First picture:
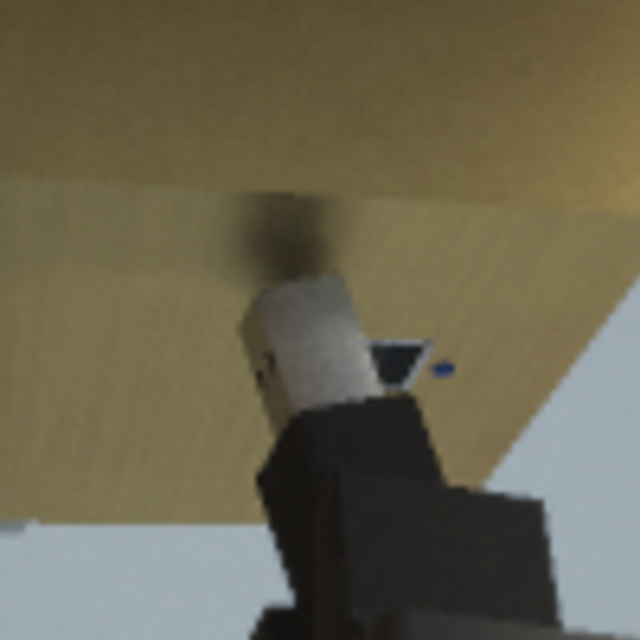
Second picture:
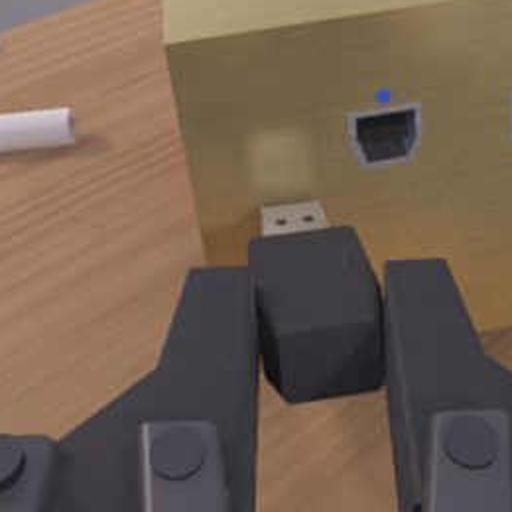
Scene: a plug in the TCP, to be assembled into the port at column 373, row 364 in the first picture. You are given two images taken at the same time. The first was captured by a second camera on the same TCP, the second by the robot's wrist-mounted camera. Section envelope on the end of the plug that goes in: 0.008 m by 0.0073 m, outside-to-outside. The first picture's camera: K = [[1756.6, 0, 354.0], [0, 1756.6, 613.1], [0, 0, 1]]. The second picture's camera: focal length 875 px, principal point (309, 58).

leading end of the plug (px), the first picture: (286, 301)
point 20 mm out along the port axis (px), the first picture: (392, 572)
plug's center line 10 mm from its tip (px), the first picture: (324, 411)
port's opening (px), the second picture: (386, 136)
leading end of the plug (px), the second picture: (291, 228)
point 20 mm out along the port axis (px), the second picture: (426, 228)
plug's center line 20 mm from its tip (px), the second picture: (313, 299)
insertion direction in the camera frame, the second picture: [-0.15, -0.45, 0.88]
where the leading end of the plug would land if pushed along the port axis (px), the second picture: (289, 219)
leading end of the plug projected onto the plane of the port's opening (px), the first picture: (285, 278)
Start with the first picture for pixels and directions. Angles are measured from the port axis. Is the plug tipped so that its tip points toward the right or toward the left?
Its tip points toward the left.
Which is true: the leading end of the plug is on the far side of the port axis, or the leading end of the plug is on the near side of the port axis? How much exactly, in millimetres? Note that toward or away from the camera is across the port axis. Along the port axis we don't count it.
16.8 mm to the near side
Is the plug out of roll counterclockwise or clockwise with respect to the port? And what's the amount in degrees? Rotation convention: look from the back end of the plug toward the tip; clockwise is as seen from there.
3° clockwise
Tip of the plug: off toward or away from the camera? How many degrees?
Toward, 5°
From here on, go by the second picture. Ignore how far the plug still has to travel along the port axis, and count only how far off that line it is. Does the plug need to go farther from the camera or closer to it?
Closer to the camera, by 8.5 mm.
